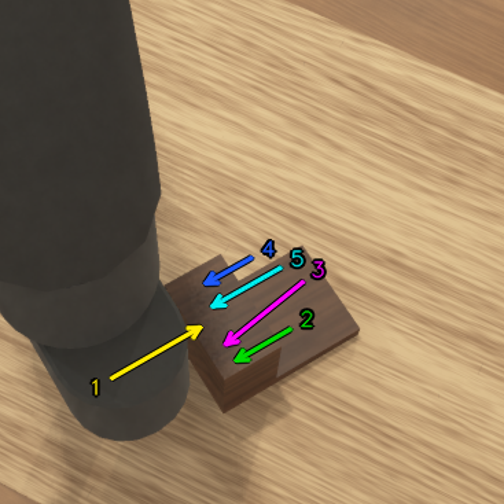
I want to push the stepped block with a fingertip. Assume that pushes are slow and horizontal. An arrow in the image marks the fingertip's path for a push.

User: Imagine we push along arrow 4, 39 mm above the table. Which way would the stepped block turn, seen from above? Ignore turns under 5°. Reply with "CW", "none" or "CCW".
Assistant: CCW
